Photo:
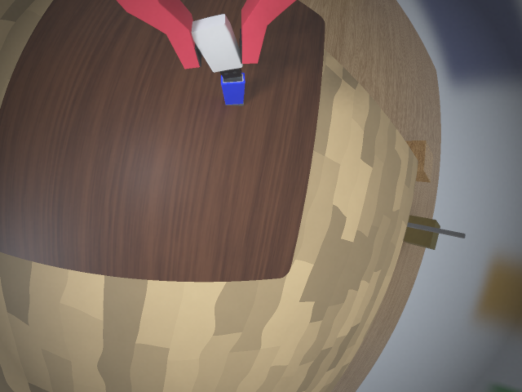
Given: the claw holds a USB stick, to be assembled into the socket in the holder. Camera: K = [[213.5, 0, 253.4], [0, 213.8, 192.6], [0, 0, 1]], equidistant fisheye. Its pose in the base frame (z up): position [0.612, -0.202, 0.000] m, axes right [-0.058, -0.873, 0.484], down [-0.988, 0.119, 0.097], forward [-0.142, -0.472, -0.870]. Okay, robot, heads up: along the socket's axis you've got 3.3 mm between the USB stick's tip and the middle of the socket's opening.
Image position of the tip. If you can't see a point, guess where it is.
[232, 75]
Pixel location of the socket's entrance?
[232, 78]
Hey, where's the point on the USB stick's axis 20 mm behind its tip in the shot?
[223, 56]
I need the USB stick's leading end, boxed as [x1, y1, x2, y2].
[223, 70, 242, 79]
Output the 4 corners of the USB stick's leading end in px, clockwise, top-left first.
[223, 73], [241, 70], [242, 76], [223, 79]
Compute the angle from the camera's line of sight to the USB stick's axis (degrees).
37
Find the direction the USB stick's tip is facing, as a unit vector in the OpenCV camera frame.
[0.15, 0.04, 0.99]
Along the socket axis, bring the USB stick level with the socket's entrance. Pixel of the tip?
[232, 77]
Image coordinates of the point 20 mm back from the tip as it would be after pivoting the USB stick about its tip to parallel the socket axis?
[231, 61]
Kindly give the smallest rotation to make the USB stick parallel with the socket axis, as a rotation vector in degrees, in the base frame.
[12, -10, 5]
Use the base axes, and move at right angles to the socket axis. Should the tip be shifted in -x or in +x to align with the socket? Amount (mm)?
0.9 mm -x
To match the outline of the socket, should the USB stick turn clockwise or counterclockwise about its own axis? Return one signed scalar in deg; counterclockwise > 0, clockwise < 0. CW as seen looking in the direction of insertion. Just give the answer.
0
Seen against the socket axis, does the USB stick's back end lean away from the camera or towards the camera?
Away
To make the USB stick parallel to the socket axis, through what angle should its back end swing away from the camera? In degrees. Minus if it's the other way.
-11
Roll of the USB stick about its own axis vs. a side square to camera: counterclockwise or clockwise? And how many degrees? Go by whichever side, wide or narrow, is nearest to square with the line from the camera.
19° clockwise
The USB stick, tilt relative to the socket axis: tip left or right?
Right
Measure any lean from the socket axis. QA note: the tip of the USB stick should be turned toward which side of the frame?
Left
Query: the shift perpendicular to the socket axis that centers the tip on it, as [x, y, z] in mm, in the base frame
[-0.9, 0.0, 0.0]
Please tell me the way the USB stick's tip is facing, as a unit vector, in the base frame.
[-0.19, -0.60, -0.78]
